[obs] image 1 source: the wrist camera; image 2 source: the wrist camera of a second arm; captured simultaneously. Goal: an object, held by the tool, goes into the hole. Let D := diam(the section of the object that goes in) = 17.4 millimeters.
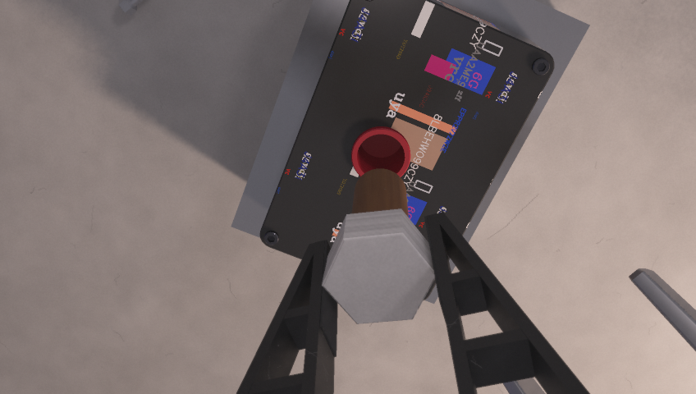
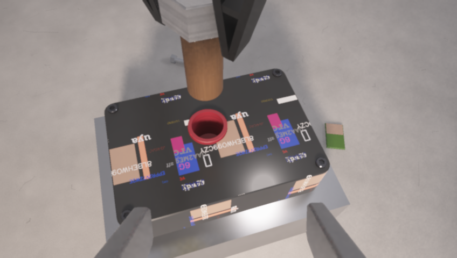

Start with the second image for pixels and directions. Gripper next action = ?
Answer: It's lined up and straight, so push it straight in.
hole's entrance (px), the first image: (380, 157)
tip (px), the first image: (380, 192)
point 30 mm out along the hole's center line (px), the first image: (380, 186)
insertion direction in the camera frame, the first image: [0.05, -0.40, 0.91]
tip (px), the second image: (205, 86)
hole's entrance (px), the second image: (207, 125)
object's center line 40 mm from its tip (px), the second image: (200, 19)
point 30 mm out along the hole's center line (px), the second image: (205, 93)
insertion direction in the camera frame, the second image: [-0.02, 0.52, 0.85]
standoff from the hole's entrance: 35.5 mm
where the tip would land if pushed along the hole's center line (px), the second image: (207, 125)
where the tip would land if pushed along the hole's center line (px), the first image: (380, 157)
